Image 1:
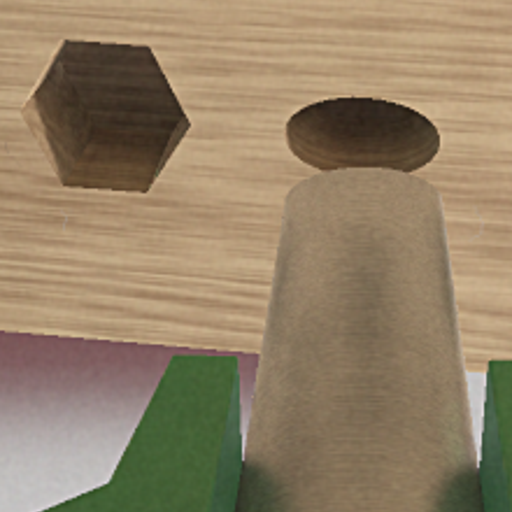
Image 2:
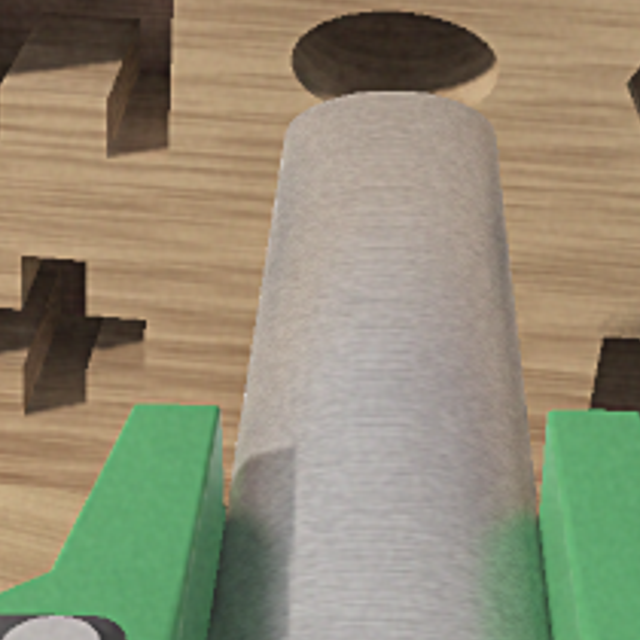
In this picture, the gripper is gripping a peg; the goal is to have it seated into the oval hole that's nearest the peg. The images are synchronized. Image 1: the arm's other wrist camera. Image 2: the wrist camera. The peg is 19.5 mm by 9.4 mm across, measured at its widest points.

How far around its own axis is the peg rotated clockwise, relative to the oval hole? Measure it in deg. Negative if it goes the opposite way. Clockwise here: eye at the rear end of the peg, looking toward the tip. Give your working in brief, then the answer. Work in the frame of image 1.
Across its tip, its midline runs from (295, 200) to (431, 200)
Matched to the oval hole, that would run from (295, 195) to (431, 205)
So it's rolled about 5° counterclockwise
Answer: -5
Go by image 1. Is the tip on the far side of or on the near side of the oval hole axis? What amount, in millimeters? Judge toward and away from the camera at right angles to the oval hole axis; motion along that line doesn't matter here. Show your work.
Image 1: tip at (363, 200), oval hole at (361, 138)
Image 2: tip at (389, 135), oval hole at (394, 66)
Let g be the gap along the axis, d the offset away from image 1's camera, and s the offset to the right in image 1
s ≈ 0.3 mm
In image 1 it looks 7.6 mm out along the axis: 0.32 g + 0.95 d = 7.6
In image 2 it looks 6.2 mm out along the axis: 0.33 g - 0.94 d = 6.2
Solving: g = 21.2 mm, d = 0.9 mm
Answer: 0.9 mm to the far side
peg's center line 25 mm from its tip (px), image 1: (362, 282)
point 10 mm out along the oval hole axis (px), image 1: (361, 162)
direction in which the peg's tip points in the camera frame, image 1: [0.10, -0.50, 0.86]
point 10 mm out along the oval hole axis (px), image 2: (394, 100)
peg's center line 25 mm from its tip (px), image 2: (387, 254)
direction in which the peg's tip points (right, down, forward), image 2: [0.10, -0.55, 0.83]
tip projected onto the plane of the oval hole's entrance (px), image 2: (391, 57)
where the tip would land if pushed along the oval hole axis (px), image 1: (364, 144)
